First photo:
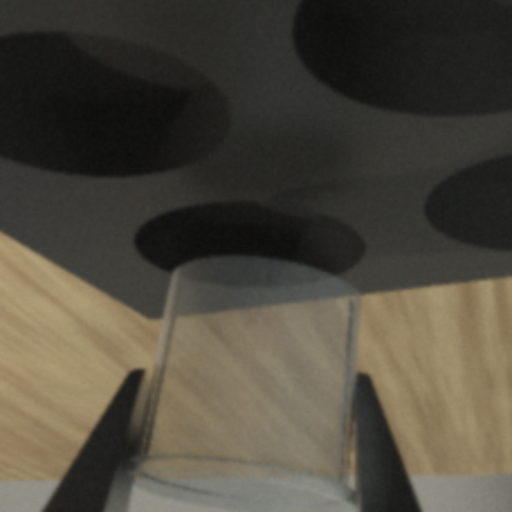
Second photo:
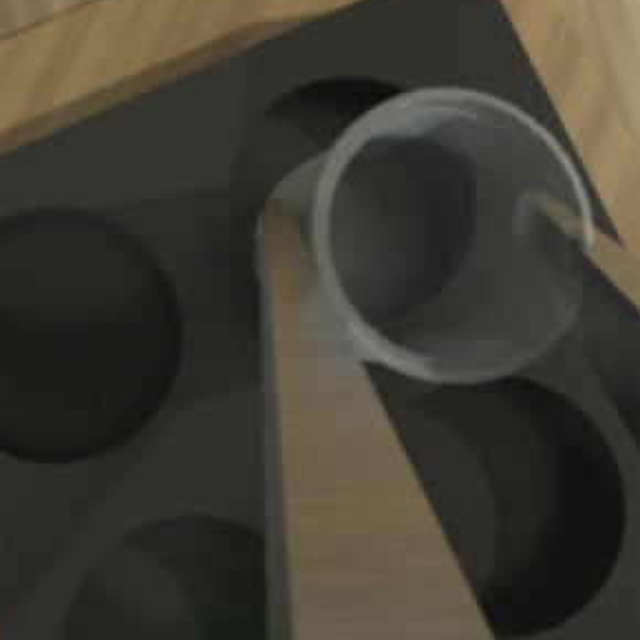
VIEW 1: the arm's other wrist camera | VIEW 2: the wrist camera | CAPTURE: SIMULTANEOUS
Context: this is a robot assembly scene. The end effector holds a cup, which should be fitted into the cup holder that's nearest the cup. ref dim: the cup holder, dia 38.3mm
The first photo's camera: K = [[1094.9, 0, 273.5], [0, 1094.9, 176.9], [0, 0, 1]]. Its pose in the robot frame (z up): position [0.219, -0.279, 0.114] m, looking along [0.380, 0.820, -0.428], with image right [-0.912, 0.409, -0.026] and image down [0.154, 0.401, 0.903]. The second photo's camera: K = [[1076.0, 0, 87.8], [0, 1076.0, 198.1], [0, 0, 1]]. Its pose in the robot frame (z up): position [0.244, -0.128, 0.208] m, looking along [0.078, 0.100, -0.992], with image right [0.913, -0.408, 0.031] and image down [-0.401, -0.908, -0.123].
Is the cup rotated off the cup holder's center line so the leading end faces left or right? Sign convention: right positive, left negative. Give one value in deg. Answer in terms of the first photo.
6
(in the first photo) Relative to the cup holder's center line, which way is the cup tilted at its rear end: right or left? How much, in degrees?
Left, 6°
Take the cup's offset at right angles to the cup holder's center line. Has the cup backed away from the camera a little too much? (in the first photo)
No
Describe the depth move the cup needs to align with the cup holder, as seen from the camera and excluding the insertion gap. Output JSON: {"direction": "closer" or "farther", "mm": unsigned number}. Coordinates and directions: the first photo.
{"direction": "farther", "mm": 9.3}
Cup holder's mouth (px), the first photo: (249, 248)
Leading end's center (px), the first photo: (266, 292)
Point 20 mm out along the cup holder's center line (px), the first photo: (245, 367)
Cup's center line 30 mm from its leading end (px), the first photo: (238, 491)
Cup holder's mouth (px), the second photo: (353, 198)
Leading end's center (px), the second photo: (354, 253)
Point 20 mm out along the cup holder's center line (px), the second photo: (394, 180)
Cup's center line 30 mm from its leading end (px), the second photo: (453, 233)
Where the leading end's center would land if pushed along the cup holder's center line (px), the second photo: (335, 259)
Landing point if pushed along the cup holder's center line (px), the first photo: (268, 227)
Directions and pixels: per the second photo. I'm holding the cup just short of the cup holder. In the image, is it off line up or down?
down
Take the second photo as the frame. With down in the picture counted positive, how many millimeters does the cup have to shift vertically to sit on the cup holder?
-7.6 mm
